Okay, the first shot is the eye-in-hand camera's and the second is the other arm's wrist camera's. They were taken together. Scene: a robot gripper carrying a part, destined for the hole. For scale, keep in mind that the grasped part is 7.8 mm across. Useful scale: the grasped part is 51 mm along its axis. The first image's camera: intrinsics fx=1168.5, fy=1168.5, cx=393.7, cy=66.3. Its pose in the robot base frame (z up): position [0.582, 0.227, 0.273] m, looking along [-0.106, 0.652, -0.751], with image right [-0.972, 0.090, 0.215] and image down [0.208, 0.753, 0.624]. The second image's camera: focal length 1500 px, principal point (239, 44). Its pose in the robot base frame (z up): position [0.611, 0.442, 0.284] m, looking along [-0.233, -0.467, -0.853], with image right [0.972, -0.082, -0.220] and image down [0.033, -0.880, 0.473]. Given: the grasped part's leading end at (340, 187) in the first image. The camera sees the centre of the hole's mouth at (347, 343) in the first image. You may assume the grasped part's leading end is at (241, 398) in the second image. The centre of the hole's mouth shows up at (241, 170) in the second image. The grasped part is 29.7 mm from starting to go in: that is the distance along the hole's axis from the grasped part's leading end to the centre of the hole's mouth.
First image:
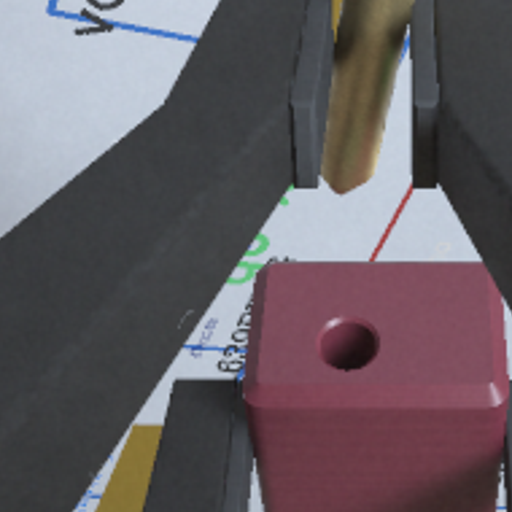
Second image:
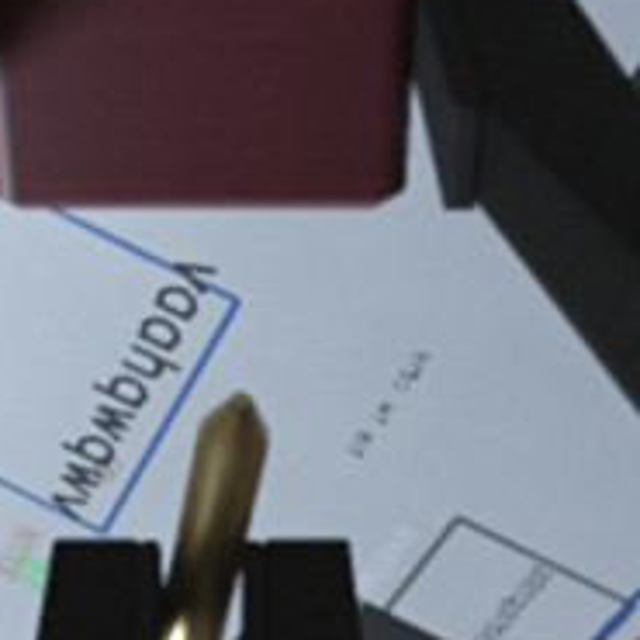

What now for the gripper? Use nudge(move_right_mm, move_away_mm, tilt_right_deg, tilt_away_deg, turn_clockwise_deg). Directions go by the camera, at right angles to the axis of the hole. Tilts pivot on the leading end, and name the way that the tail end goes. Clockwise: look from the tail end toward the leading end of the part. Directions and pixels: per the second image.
nudge(0.0, -3.3, 10, 0, 0)
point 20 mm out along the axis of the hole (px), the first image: (342, 255)
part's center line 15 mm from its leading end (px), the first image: (356, 105)
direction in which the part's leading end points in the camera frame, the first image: [-0.16, 0.73, 0.66]
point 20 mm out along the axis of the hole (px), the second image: (241, 343)
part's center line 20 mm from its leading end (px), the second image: (210, 540)
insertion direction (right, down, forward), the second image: [0.00, -0.90, -0.44]
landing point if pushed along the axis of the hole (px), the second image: (242, 152)
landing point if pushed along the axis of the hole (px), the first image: (348, 323)
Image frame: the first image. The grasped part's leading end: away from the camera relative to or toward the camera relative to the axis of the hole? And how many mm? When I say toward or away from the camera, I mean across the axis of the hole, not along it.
away, 3.3 mm
